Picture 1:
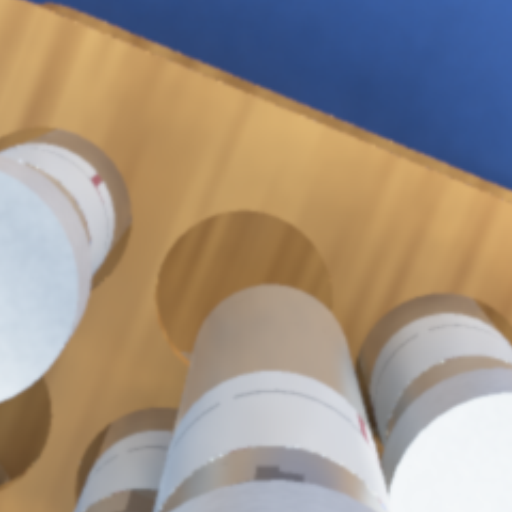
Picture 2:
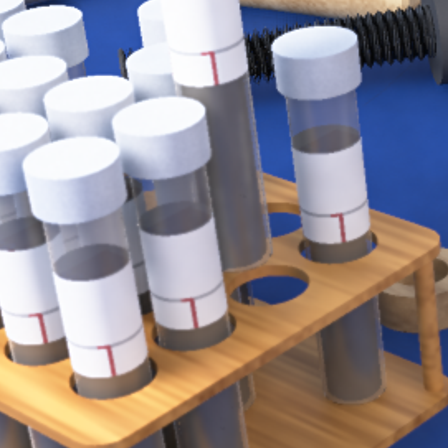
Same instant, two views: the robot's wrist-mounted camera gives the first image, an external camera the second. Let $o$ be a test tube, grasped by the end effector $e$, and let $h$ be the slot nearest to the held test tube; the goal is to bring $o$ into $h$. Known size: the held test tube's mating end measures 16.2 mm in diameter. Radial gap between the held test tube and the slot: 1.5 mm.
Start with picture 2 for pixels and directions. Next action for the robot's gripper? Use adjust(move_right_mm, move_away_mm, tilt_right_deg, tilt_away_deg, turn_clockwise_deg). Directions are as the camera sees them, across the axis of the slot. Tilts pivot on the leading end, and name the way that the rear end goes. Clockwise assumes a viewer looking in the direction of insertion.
adjust(6.0, 0.2, 0, 0, 0)
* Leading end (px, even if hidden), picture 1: (270, 360)
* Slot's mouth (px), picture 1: (243, 298)
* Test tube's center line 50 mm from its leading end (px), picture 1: (272, 487)
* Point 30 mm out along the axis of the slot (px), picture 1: (238, 349)
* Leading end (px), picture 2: (238, 258)
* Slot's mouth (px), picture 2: (268, 285)
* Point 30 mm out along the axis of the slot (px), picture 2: (252, 169)
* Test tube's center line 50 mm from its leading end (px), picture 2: (208, 56)
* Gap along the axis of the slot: 0.0083 m
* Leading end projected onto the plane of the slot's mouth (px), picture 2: (242, 289)
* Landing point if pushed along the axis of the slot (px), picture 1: (270, 345)
